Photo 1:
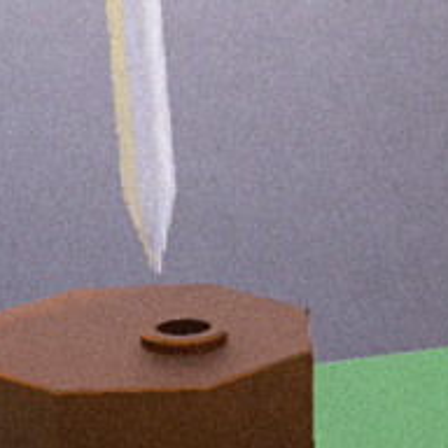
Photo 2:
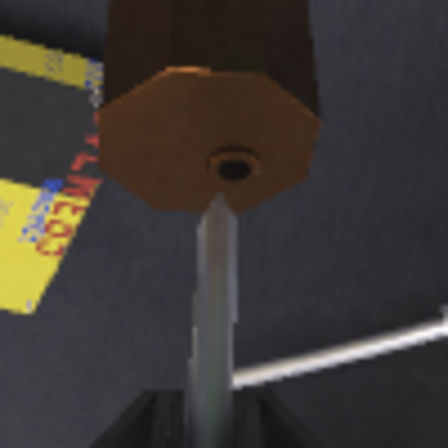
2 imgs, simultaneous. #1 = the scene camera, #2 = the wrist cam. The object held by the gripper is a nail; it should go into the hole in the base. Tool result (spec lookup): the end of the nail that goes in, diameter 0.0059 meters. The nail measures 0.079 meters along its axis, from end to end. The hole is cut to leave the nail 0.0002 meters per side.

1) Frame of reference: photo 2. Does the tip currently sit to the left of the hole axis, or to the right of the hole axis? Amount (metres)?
Left, 0.0026 m
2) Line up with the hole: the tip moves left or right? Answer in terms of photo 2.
Right
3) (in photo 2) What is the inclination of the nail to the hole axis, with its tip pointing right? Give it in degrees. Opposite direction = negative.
1
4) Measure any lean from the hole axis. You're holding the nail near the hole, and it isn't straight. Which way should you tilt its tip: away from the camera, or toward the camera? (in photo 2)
toward
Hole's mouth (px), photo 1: (183,327)
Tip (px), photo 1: (156,272)
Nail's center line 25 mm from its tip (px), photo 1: (136,38)
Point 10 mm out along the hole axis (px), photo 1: (180,237)
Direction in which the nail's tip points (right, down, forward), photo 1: [0.09, 0.99, 0.10]
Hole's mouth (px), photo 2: (234,170)
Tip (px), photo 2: (219,194)
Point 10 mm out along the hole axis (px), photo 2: (235,214)
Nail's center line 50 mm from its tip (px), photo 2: (210,394)
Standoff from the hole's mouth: 0.0061 m
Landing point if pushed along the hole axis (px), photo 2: (219,167)
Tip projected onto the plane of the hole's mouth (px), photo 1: (159,326)
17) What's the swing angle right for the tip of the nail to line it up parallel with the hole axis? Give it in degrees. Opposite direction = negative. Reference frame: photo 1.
-3
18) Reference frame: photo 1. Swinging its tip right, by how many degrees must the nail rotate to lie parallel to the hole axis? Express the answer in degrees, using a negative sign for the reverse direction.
-3
